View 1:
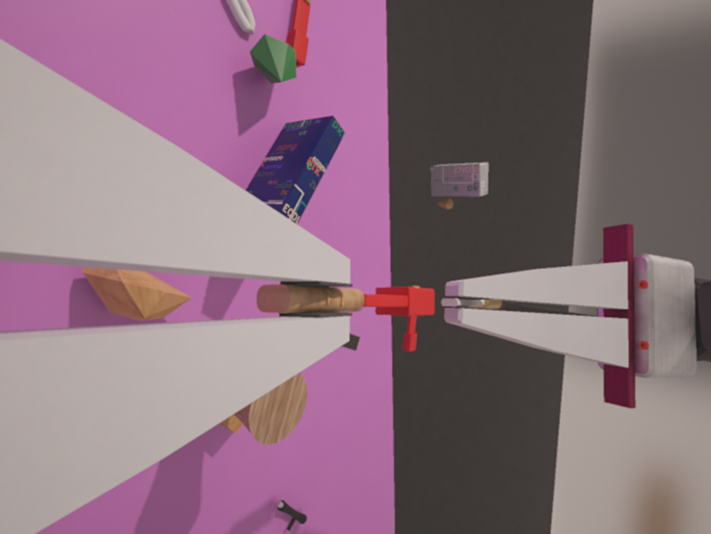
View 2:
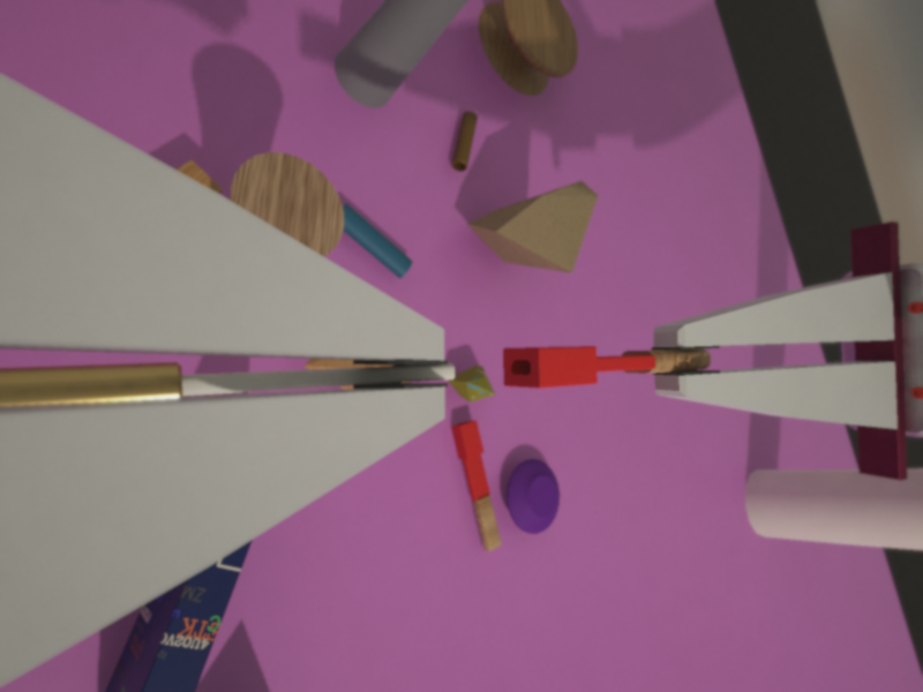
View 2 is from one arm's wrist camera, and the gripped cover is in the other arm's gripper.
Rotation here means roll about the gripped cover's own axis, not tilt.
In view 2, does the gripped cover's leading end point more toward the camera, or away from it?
Toward
